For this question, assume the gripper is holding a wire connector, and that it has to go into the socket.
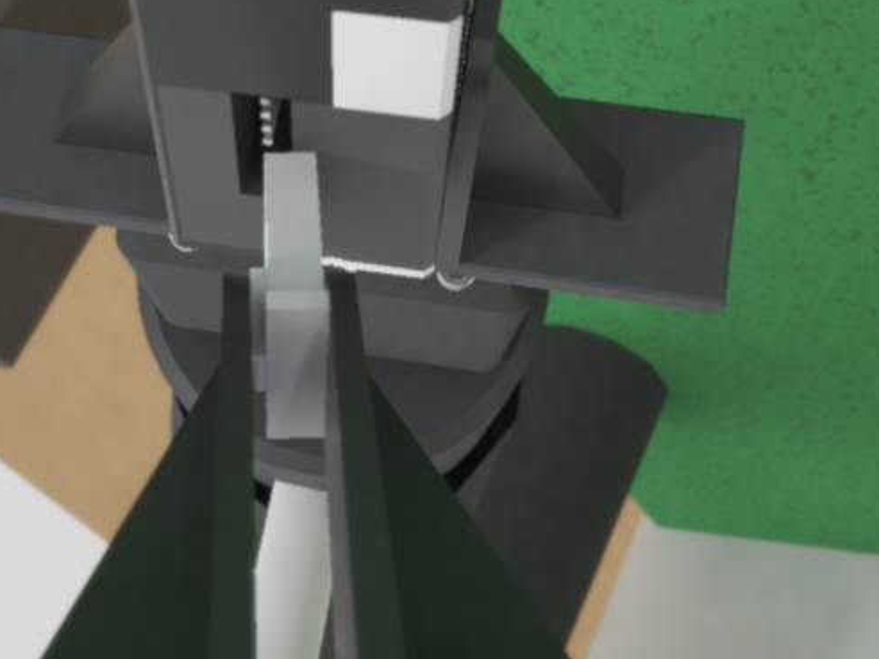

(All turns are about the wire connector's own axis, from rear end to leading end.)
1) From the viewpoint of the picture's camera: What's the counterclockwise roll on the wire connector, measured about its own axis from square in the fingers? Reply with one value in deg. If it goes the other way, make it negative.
0

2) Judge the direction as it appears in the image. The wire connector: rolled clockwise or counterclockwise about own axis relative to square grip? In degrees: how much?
0°
